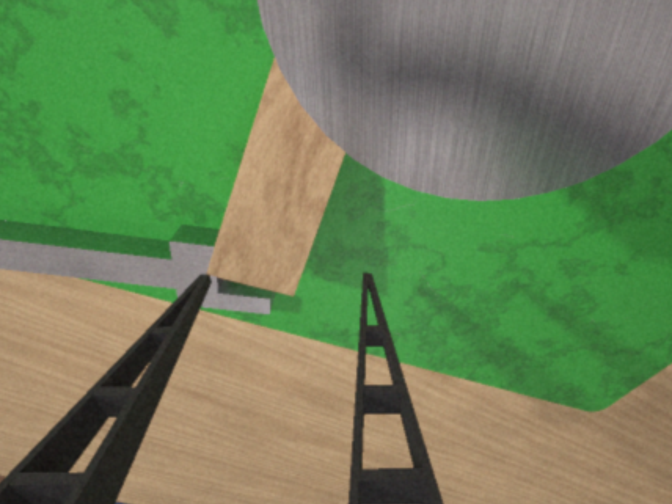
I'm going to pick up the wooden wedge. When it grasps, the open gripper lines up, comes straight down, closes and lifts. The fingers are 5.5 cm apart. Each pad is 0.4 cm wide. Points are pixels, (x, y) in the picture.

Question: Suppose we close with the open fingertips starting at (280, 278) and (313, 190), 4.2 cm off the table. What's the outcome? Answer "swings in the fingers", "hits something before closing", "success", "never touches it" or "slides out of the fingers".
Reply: never touches it
